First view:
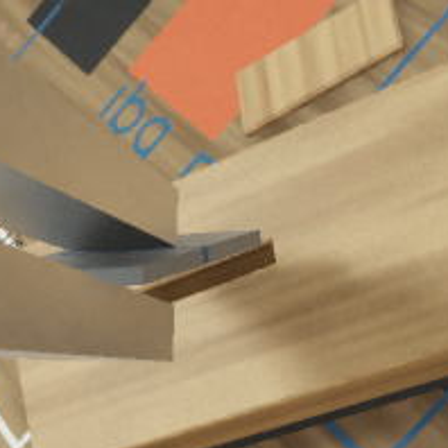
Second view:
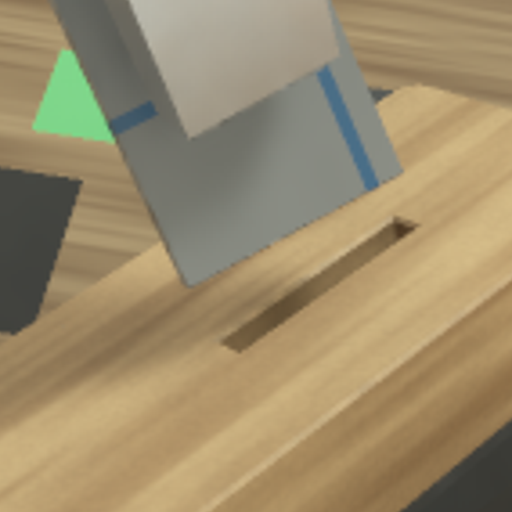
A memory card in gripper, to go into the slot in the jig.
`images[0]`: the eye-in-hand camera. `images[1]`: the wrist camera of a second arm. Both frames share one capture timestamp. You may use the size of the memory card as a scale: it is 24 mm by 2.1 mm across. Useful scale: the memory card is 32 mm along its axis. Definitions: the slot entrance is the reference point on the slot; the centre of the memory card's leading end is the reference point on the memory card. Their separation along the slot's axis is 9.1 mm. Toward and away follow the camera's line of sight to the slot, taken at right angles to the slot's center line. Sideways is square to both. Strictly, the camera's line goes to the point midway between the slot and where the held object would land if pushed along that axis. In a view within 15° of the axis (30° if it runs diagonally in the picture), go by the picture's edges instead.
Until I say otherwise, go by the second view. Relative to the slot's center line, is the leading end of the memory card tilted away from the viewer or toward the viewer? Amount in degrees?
16.6° toward
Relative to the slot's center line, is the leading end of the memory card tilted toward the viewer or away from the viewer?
toward
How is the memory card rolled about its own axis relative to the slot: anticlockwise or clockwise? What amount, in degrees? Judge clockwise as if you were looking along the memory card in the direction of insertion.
15.9° clockwise
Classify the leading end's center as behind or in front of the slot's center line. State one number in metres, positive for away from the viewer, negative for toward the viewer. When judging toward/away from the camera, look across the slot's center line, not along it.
-0.004
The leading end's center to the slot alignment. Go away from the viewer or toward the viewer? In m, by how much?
0.004 m away
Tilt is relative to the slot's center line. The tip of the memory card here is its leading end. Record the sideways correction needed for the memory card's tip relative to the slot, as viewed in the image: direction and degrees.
Left, 12.0°
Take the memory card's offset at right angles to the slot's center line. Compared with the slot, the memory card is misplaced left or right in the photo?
Left
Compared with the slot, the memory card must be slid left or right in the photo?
Right
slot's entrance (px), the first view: (200, 279)
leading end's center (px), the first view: (182, 241)
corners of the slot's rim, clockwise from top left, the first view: (130, 295), (270, 240), (275, 262), (134, 315)
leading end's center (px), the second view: (295, 229)
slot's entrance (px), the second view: (319, 280)
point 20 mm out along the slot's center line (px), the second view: (283, 105)
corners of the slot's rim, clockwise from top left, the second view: (217, 339), (392, 217), (415, 225), (239, 350)
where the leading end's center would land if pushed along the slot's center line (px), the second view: (311, 307)
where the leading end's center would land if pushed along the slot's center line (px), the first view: (217, 254)
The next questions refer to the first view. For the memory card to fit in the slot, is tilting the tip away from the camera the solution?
No
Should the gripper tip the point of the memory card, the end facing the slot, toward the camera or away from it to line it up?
Toward the camera
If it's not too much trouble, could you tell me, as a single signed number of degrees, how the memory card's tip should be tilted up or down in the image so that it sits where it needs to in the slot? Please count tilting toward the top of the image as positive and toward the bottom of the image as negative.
-17.1°
